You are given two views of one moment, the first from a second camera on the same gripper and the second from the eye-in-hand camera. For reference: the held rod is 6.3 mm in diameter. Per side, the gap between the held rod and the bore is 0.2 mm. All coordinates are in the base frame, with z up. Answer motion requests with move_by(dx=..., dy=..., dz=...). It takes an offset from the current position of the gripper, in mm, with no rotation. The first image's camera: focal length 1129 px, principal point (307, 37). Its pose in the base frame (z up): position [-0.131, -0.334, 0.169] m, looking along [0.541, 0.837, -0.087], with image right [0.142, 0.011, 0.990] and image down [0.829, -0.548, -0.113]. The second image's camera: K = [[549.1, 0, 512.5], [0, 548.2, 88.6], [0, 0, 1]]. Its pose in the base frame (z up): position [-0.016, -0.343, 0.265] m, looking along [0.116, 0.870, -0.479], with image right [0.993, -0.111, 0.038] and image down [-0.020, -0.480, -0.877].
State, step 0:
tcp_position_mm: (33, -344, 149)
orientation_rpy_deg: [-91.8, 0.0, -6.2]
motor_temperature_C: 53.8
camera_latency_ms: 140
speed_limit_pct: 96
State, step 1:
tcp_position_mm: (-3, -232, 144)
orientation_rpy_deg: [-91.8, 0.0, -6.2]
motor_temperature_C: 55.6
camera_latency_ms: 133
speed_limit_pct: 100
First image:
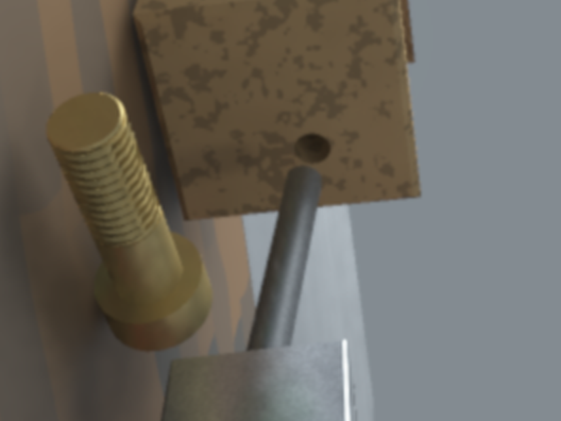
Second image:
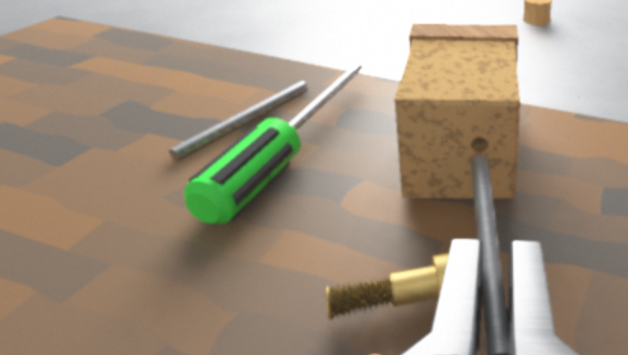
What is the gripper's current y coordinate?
-232 mm
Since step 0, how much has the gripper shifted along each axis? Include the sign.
(-36, 112, -5)
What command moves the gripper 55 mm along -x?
move_by(dx=-55, dy=0, dz=0)
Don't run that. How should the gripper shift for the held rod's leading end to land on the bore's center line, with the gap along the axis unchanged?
move_by(dx=0, dy=0, dz=1)
